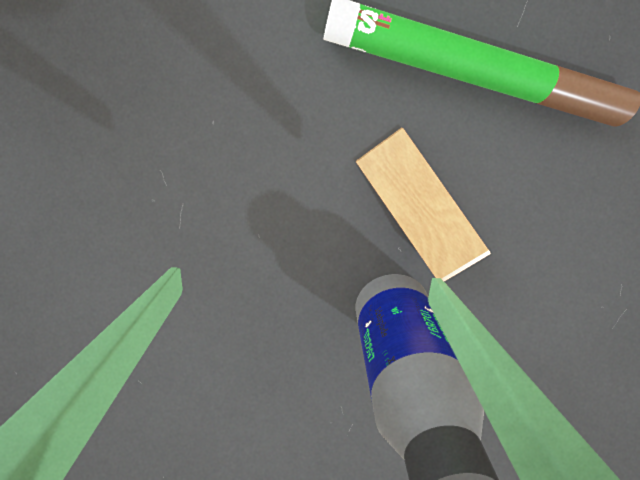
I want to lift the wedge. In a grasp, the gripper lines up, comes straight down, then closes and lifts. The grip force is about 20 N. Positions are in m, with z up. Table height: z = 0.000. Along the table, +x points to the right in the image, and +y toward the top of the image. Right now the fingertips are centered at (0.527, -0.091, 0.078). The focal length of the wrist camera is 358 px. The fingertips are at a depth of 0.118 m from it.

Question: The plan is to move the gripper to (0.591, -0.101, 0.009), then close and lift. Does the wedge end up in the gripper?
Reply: Yes.
